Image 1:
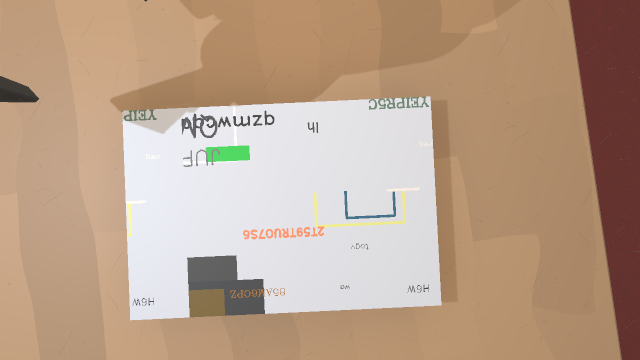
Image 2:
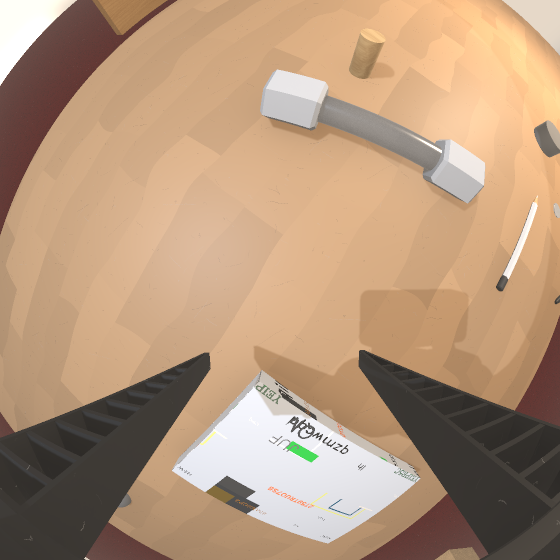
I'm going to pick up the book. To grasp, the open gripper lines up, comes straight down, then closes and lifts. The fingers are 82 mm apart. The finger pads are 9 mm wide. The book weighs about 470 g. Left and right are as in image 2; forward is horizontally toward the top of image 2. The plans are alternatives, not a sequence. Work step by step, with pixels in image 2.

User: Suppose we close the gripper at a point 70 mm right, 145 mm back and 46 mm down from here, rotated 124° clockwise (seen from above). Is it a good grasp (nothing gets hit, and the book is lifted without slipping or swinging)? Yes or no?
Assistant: Open fingertips: (331, 503) and (385, 450)
Their height above the table: 12 mm
Way in: a finger hits the book at (326, 509).
Answer: No

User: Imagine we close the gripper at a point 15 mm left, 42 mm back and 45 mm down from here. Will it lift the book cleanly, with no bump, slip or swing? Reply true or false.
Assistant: Open fingertips: (211, 390) and (319, 391)
Their height above the table: 13 mm
Way in: clear.
The fingers overlap it by 9 mm from their tips.
They meet a corner or a slope.
That's too steep for friction to hold.
Answer: false
